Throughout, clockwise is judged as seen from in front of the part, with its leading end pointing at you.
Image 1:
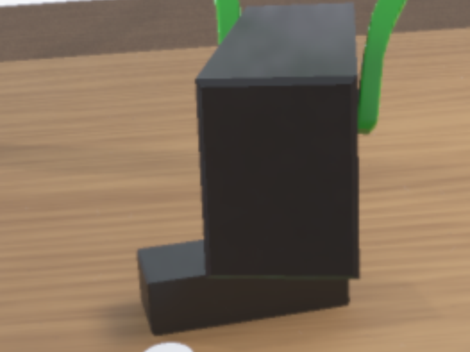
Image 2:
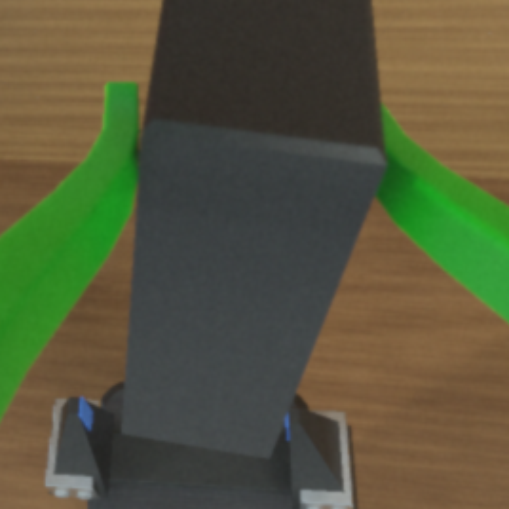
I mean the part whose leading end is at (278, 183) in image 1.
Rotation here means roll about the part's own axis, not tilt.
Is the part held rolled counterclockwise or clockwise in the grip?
Counterclockwise
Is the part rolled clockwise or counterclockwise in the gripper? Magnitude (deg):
Counterclockwise, 7.2°
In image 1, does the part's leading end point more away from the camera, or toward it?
Toward
